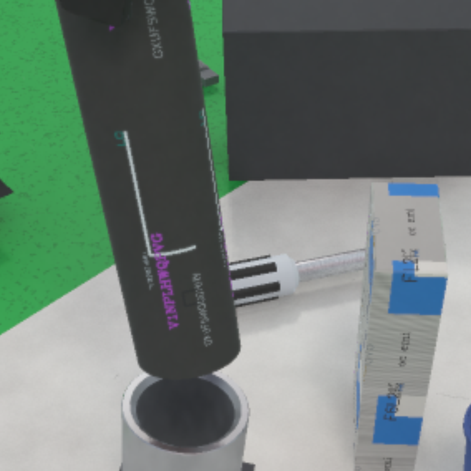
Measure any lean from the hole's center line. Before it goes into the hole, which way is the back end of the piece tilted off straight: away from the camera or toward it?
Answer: The back end is tilted 14° away from the camera.
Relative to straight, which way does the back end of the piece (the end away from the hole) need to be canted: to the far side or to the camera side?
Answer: Camera side
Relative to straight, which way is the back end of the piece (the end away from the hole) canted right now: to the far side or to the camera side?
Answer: Far side
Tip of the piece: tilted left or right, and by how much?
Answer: Right by 13°
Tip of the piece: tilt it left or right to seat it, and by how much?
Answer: Left by 13°
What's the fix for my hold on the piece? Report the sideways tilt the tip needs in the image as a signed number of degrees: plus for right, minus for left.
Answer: -13°
